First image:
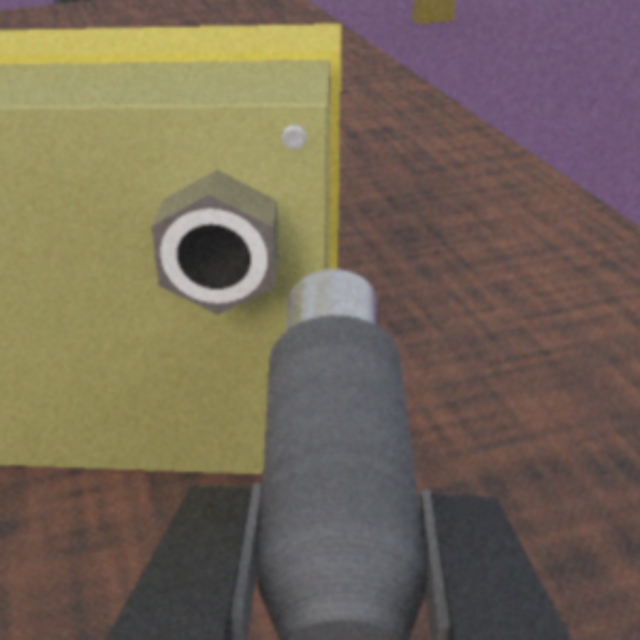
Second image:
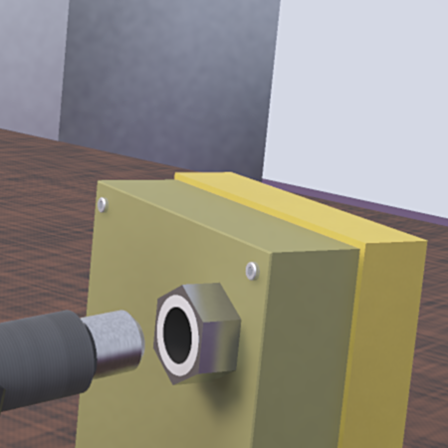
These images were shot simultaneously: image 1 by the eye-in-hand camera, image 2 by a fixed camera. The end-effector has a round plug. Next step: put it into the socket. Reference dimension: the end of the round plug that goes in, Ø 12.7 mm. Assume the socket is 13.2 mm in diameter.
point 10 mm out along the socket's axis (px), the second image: (138, 338)
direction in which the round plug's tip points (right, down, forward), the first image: [0.05, -0.62, 0.78]
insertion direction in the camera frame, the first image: [0.09, -0.53, 0.84]
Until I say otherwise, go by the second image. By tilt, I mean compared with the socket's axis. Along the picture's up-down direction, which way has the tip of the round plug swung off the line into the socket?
Upward
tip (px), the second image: (133, 339)
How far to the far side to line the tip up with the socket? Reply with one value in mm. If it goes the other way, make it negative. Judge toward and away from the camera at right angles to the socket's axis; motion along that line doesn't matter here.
21.6
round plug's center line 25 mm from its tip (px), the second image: (23, 362)
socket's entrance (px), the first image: (213, 257)
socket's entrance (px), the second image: (177, 335)
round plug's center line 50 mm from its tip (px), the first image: (343, 623)
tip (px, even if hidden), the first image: (331, 297)
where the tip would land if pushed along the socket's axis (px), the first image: (334, 222)
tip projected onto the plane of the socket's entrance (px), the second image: (228, 331)
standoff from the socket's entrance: 23.1 mm
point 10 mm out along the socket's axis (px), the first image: (205, 288)
